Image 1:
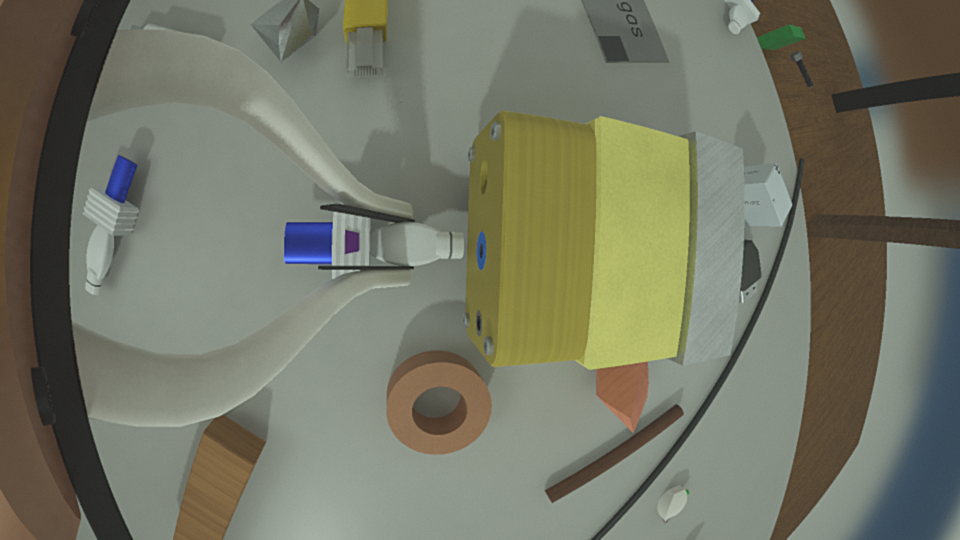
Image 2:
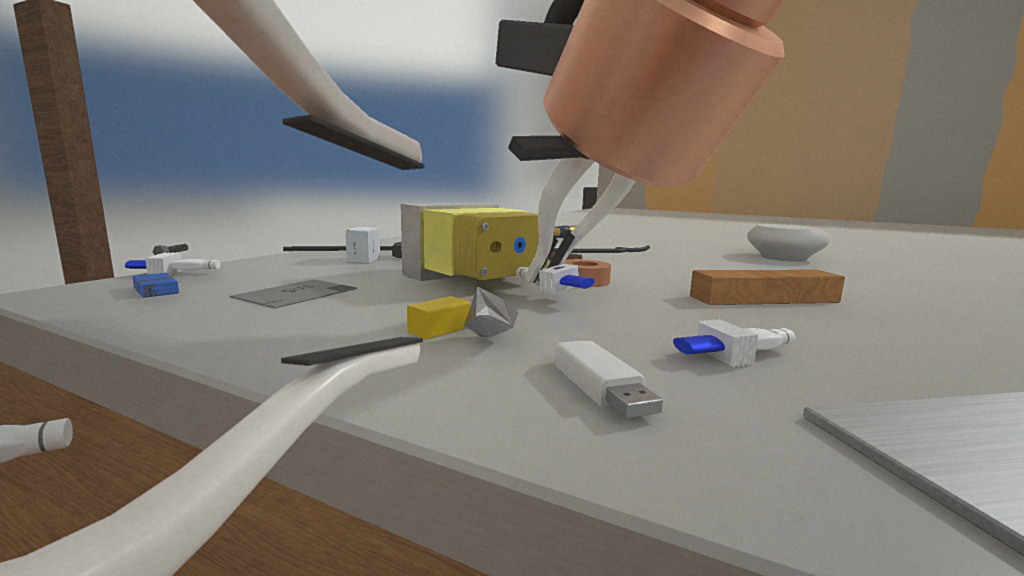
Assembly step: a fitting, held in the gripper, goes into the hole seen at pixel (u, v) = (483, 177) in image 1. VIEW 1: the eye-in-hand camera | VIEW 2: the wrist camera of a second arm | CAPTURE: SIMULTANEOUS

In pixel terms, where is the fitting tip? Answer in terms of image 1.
[461, 245]
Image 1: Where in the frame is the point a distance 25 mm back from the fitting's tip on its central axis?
[378, 243]
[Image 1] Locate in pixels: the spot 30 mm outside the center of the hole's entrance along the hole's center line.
[366, 171]
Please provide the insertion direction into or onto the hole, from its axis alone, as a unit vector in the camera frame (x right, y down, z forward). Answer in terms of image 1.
[0.97, 0.01, 0.24]
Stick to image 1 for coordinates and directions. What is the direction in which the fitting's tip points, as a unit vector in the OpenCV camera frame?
[0.96, 0.01, 0.28]
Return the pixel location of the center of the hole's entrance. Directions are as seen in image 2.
[495, 247]
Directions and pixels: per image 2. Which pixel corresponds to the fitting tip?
[520, 271]
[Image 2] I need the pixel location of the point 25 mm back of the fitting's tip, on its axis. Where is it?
[550, 276]
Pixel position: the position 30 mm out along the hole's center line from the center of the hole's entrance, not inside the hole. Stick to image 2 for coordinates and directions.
[531, 254]
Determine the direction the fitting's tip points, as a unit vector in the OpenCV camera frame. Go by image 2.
[-0.67, -0.14, 0.73]
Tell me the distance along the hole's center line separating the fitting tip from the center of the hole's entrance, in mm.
2.1
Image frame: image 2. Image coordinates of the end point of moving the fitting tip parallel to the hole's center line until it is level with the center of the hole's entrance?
[518, 271]
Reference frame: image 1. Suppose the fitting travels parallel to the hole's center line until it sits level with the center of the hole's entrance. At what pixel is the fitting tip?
[468, 245]
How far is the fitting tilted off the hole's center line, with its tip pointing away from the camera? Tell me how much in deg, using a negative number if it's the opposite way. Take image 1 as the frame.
+3
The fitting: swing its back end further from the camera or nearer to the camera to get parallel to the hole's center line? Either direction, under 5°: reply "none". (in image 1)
none
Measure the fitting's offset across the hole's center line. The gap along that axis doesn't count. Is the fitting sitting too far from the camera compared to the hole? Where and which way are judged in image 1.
Yes
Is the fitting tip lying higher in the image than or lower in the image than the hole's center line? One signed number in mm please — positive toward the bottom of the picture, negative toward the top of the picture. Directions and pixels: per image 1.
+19.4
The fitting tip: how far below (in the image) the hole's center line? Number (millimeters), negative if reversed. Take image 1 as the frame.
+19.4
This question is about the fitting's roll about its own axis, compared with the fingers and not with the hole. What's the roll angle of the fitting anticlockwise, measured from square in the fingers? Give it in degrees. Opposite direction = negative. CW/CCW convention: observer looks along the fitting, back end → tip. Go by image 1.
0
